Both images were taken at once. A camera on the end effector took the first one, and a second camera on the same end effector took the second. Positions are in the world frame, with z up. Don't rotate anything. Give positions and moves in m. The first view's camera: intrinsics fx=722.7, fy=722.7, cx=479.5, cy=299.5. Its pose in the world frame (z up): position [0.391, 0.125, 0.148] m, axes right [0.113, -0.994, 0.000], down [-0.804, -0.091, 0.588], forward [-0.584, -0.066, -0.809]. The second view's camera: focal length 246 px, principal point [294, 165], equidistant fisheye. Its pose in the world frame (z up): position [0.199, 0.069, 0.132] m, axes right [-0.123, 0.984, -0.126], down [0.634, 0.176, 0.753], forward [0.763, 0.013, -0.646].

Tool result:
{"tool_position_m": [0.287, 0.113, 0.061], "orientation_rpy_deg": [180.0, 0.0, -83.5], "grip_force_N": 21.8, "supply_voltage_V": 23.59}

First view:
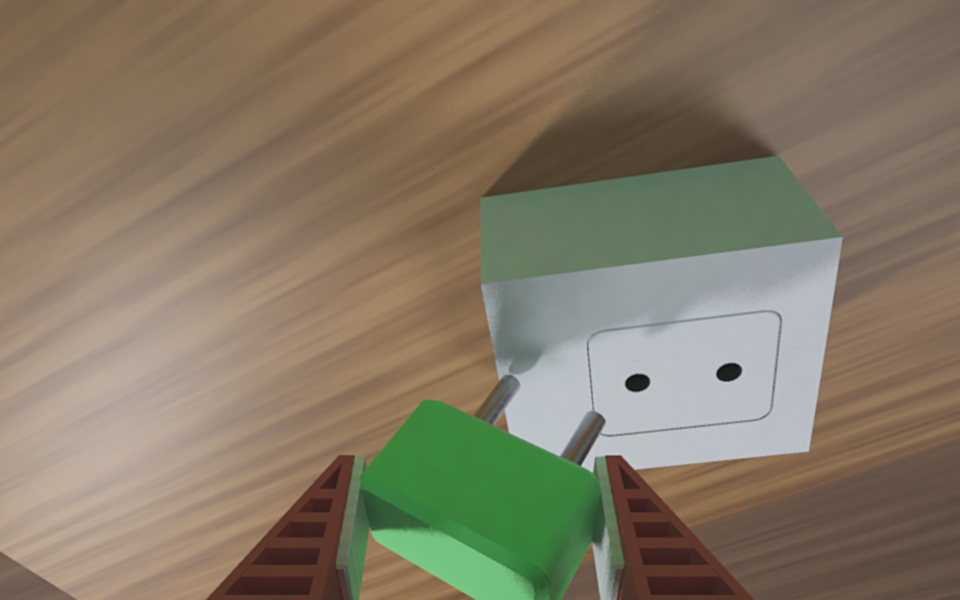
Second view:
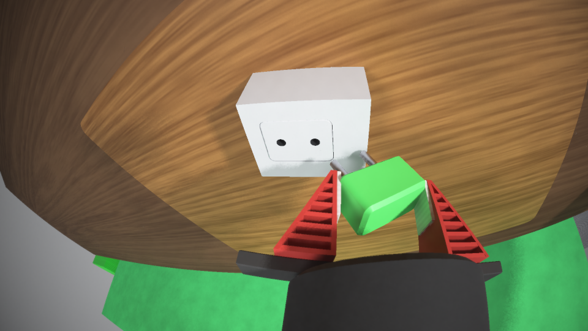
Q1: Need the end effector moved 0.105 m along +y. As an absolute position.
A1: [0.287, 0.218, 0.061]

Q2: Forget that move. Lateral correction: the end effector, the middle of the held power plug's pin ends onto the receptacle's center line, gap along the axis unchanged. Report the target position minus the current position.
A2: [0.003, -0.028, 0.000]
